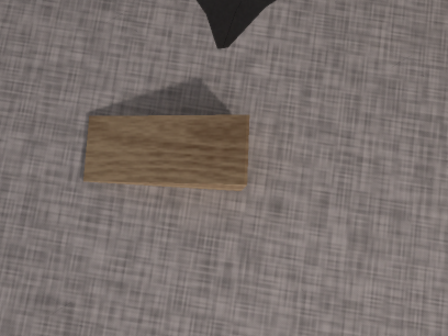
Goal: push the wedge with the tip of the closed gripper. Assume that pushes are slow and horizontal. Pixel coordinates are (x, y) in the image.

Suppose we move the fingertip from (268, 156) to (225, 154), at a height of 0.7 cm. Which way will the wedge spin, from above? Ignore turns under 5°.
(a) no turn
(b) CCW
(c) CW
a
